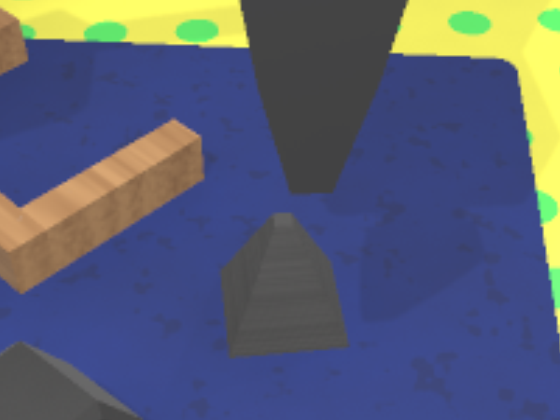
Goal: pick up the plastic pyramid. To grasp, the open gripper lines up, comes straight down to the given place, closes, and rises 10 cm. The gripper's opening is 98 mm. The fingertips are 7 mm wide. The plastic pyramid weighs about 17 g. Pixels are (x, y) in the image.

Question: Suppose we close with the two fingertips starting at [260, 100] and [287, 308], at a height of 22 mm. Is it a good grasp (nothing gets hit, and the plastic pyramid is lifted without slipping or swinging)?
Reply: Yes.
